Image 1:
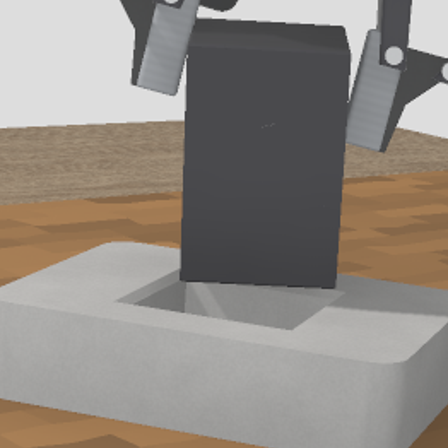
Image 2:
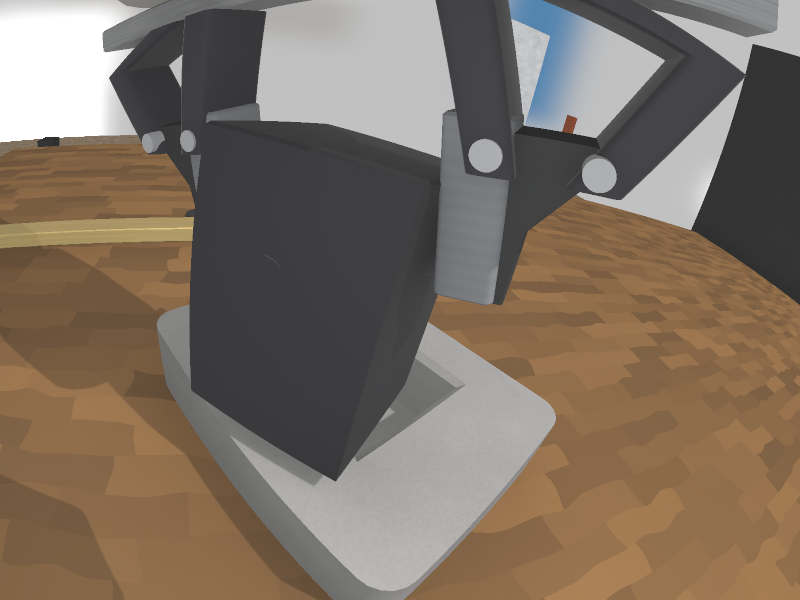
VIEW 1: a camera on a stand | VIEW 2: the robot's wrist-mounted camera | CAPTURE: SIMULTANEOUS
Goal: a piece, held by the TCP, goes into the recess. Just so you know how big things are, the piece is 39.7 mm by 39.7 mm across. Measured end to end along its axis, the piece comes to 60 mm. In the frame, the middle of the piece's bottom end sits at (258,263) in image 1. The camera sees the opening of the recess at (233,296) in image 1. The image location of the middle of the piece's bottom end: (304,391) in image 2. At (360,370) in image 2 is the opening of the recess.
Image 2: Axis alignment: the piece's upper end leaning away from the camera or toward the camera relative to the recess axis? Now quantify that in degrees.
away, 3°
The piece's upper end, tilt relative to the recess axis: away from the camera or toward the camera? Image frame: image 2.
away
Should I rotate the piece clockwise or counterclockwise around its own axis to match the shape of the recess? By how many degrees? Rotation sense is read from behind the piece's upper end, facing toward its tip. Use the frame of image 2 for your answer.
clockwise, 19°
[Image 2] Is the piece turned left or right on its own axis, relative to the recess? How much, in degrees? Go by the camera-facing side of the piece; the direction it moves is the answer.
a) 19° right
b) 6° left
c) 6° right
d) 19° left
a
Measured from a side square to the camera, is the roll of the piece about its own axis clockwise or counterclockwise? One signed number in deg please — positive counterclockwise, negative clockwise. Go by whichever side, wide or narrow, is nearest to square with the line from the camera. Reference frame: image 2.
-26
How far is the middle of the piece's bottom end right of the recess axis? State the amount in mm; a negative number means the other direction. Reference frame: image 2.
-14
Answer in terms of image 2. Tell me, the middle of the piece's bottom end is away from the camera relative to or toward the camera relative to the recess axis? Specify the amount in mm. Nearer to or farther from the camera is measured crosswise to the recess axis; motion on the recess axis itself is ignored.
toward, 17 mm
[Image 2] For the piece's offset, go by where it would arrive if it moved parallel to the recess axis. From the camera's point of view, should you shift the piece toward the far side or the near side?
The far side
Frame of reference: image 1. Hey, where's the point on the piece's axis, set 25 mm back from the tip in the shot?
(262,170)
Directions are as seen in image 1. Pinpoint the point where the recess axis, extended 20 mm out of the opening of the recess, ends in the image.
(239,219)
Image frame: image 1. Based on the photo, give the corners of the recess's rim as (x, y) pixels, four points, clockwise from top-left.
(124,301), (187,269), (336,292), (286,327)
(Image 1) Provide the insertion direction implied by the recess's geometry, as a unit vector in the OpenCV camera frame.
[-0.09, 0.95, 0.30]
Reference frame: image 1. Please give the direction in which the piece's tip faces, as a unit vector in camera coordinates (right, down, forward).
[-0.06, 0.93, 0.37]
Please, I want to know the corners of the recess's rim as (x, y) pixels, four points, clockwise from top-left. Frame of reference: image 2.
(258,353), (362,313), (457,383), (357,452)
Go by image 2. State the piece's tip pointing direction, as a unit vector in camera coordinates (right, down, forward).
[-0.27, 0.86, 0.44]
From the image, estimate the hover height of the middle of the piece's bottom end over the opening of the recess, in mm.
4 mm
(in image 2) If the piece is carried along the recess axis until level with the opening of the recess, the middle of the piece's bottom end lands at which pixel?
(303,403)
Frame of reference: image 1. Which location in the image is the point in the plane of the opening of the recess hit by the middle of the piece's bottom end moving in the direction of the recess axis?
(257,279)
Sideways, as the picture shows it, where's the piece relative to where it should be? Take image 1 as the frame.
Too far right
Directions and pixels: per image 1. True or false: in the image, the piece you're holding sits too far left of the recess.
False
